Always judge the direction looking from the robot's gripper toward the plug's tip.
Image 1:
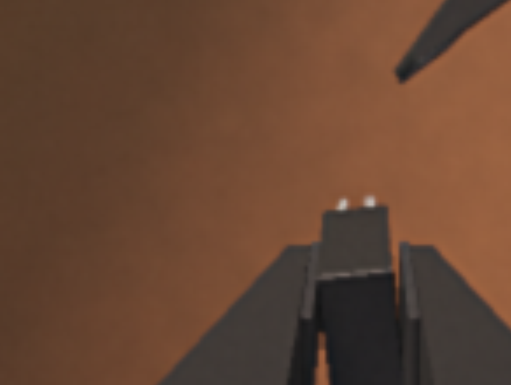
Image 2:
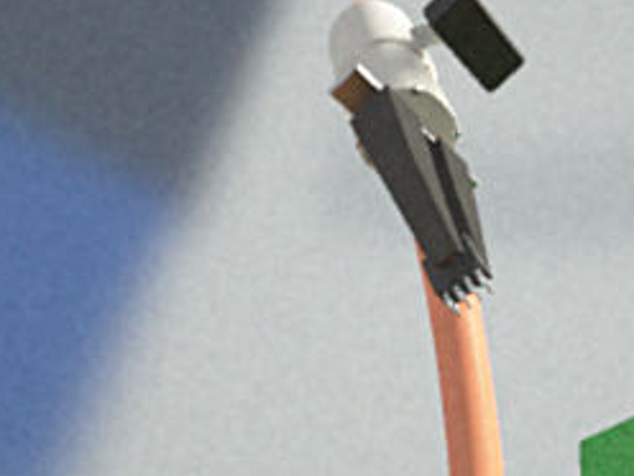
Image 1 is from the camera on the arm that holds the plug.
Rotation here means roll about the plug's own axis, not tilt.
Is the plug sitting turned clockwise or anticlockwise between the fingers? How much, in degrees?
6 degrees anticlockwise
